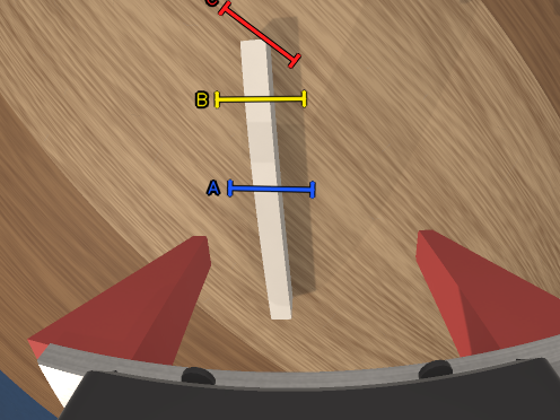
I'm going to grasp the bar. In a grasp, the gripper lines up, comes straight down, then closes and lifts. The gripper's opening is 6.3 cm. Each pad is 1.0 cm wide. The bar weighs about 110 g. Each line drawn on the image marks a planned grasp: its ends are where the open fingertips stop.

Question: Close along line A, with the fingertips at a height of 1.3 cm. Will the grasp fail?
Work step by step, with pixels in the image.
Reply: Open fingertips: (230, 188) and (312, 189)
Way in: clear.
The fingers overlap it by 1.9 cm from their tips.
Width at the pads: 1.7 cm
Once gripped, the pads press on it head-on.
Weight: about 110 g
Center of mass: (268, 190), 0.1 cm horizontally from the middle of where it's gripped
The pads can hold that.
Answer: No
